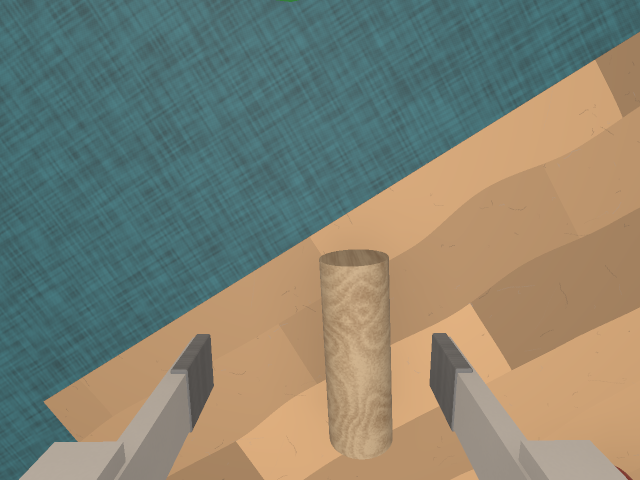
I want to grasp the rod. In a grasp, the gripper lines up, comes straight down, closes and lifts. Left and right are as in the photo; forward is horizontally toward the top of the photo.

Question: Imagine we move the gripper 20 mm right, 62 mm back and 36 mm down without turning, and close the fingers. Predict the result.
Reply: It's held firmly, and lifts cleanly.
